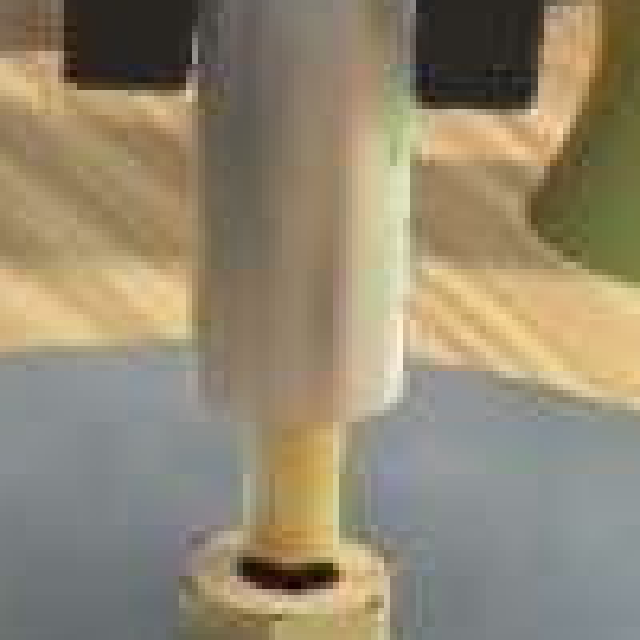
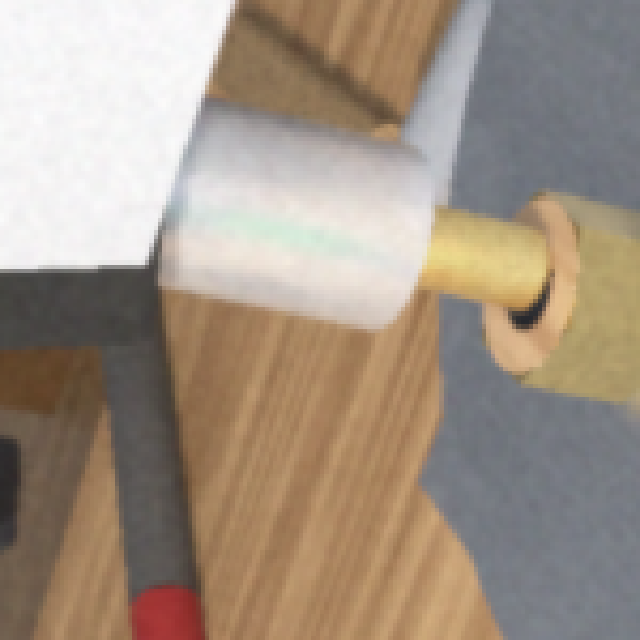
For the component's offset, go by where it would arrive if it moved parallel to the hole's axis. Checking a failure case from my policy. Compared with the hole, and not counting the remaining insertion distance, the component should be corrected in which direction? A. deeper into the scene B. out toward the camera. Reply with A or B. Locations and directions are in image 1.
B

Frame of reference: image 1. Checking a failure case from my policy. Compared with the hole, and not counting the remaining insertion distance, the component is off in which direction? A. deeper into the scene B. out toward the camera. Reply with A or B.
A

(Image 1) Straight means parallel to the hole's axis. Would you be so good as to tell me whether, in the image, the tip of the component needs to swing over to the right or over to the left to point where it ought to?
It needs to swing 2° over to the left.

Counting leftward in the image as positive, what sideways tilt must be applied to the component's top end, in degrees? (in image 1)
-2°

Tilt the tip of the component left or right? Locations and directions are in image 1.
Left
